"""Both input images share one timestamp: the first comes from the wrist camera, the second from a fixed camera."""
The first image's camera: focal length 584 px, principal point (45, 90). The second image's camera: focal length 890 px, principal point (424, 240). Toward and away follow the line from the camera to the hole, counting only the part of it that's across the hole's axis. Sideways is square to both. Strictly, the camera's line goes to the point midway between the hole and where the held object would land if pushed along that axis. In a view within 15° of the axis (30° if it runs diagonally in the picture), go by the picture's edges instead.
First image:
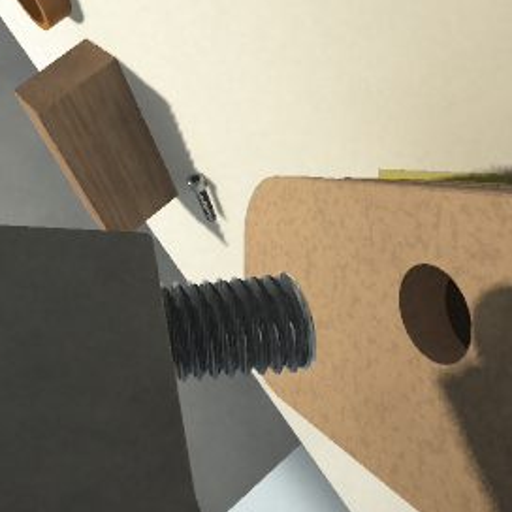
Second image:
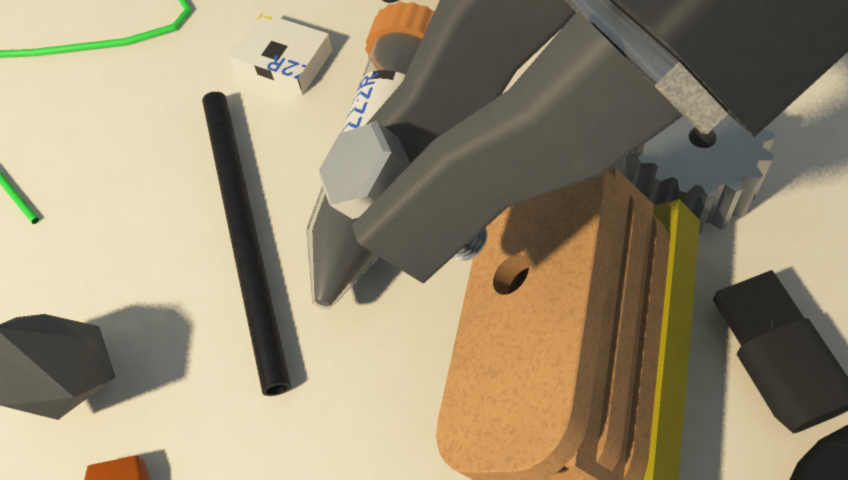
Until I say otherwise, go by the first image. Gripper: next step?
Swing the grasped fastener's back end 5° toward the top of the picture and 10° nearer to the camera, pivoting on its leading end. Move the grasped fastener 0.8 mm toward the top of the picture. Then push it straight in.
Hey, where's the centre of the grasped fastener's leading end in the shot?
(297, 319)
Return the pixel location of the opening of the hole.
(432, 312)
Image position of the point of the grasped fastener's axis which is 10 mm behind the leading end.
(218, 327)
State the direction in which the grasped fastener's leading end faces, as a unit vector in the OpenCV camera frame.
[0.99, -0.11, -0.02]
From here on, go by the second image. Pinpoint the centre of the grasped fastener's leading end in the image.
(469, 240)
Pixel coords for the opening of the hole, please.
(510, 274)
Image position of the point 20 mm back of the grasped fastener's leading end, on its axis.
(424, 210)
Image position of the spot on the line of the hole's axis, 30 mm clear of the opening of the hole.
(438, 220)
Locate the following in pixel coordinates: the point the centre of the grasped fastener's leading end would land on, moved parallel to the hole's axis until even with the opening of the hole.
(512, 273)
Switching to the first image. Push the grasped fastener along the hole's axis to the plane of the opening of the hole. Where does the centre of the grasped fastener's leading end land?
(433, 319)
